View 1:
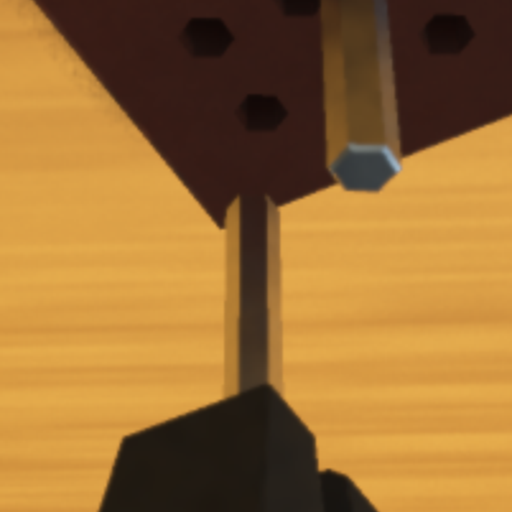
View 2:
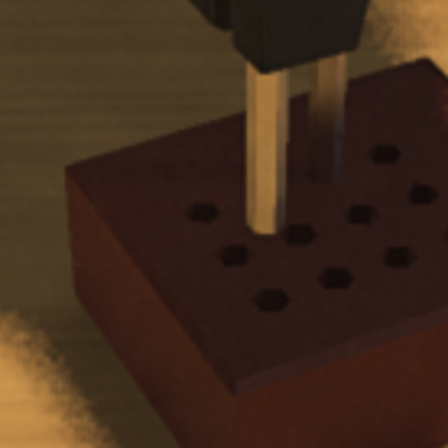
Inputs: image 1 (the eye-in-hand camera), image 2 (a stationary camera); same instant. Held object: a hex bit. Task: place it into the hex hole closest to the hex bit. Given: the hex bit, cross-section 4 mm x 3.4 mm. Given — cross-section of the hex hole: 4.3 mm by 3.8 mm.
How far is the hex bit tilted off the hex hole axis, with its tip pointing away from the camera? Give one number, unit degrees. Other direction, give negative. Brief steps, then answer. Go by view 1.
If it were straight, the hex bit would be seen about 44° from end-on
It's seen about 44° from end-on
Its tail end leans 44 - 44 = 0°
Answer: 0
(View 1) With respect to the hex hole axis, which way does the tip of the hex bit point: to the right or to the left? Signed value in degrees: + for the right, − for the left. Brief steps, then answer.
Tip at (253, 208)
10 mm back along its center line: (253, 310)
If it were straight, that would be at (252, 310)
The difference has a component of 1.1 px to the right
At about 14.47 px/mm, that's 1.1 / 14.47 = 0.1 mm
Its tail end leans asin(0.1 / 10) = 1° that way, so its tip points to the left
Answer: -1
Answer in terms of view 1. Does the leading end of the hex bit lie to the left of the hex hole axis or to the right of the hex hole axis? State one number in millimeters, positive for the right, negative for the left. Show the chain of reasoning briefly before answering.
Tip at (253, 208), hex hole at (261, 113)
Gap along the axis ≈ 10.5 mm
Pushed straight in, it lands at (253, 115)
Its miss has a component of 7.5 px to the left
Scale that way ≈ 12.72 px/mm
Offset = 7.5 / 12.72 = 0.6 mm
Answer: -0.6
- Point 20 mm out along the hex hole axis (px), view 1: (260, 302)
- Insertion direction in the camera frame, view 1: [0.01, -0.72, 0.70]
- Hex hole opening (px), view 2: (271, 300)
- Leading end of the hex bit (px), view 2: (265, 224)
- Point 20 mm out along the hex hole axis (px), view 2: (271, 148)
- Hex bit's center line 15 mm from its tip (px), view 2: (267, 104)
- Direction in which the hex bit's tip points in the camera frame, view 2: [0.00, 0.71, 0.71]
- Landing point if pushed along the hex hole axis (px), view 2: (265, 301)
